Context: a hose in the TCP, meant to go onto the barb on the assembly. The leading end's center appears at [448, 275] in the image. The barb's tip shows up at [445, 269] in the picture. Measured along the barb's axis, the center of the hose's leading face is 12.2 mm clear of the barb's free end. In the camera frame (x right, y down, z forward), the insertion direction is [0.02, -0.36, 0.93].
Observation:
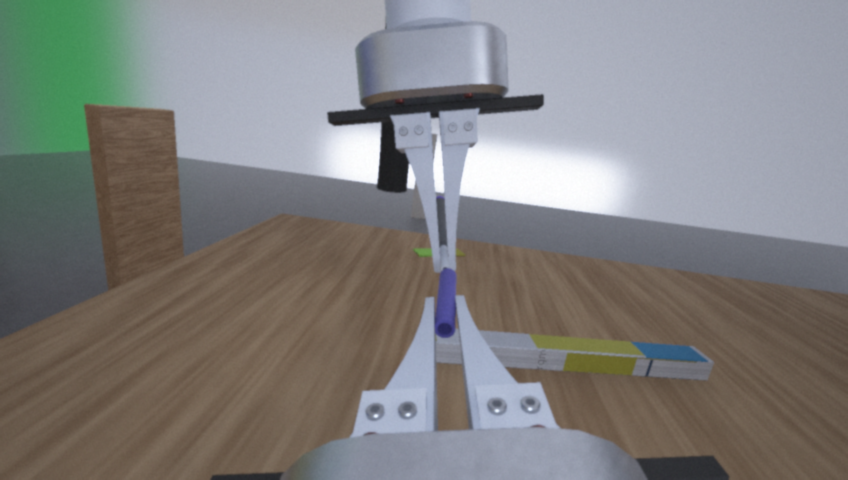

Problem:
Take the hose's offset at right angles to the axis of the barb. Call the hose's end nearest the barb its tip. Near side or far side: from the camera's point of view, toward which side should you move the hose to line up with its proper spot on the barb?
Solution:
Far side

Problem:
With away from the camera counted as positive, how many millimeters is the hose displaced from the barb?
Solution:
-2.1 mm

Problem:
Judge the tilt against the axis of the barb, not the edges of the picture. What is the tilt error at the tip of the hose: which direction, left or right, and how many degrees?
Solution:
Right, 4°

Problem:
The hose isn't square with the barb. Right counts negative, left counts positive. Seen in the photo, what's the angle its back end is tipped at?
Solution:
4°

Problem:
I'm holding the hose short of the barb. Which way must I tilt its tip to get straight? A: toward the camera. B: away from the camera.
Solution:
A
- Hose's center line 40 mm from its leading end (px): [445, 316]
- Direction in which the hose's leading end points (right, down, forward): [0.09, -0.34, 0.94]
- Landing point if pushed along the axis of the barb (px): [447, 265]
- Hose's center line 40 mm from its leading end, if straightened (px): [452, 318]
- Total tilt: 4°
